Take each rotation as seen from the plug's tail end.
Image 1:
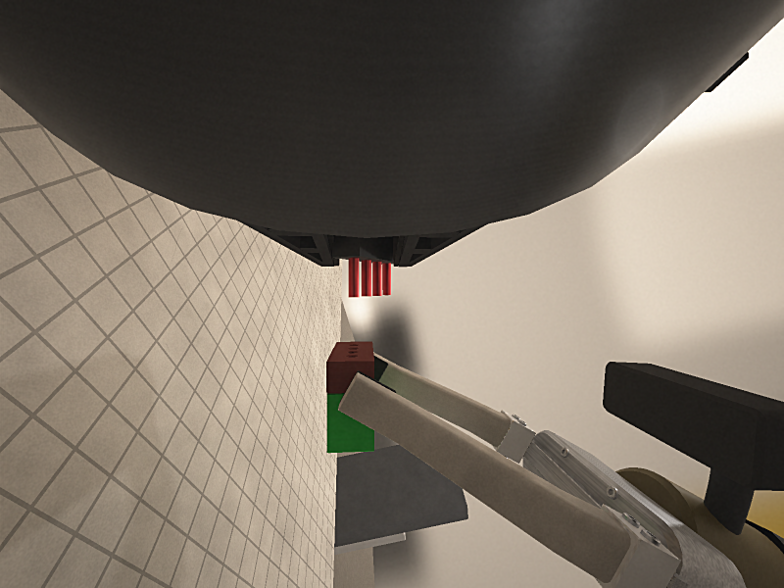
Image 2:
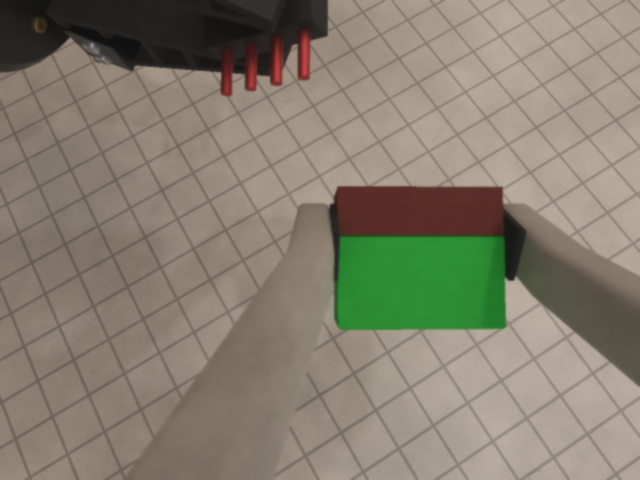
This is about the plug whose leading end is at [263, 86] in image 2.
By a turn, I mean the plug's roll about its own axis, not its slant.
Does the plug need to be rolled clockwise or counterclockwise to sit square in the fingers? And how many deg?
28° counterclockwise
